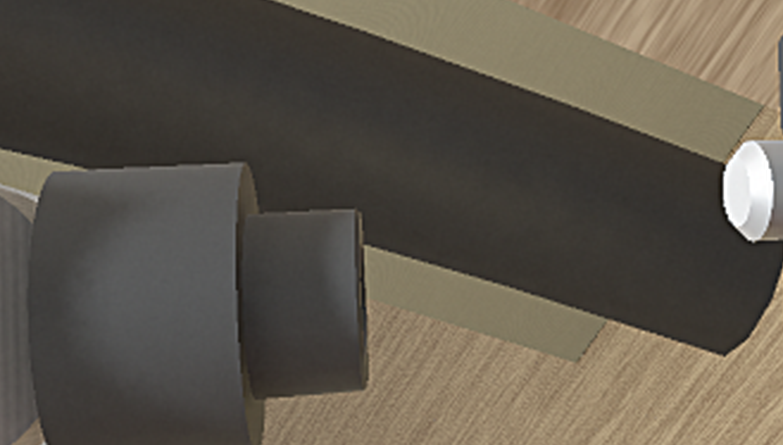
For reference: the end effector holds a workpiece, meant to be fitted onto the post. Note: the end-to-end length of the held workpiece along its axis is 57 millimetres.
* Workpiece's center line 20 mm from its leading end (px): x=83, y=317
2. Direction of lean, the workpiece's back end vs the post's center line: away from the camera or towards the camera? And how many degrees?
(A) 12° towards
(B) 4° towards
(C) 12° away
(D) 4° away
C
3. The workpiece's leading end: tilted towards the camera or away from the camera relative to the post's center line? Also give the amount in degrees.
Towards, 12°
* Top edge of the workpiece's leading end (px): x=359, y=208
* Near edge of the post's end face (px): x=751, y=190
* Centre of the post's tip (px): x=736, y=191
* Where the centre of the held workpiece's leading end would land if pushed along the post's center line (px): x=713, y=275
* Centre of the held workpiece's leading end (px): x=363, y=299
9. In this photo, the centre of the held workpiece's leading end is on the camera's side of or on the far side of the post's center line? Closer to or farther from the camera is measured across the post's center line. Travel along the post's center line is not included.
Far side
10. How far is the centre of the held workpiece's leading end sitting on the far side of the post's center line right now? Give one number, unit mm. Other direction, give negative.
6.0
